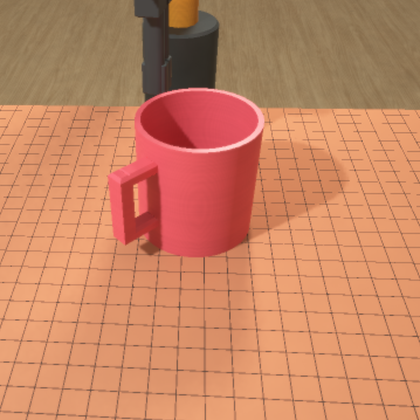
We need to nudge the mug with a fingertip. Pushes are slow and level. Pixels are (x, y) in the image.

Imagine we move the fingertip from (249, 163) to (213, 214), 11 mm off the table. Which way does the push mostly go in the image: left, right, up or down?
down

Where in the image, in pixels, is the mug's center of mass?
(189, 184)

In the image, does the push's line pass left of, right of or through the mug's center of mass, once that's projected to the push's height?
Right of it

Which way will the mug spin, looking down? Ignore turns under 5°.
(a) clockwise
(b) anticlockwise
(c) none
a
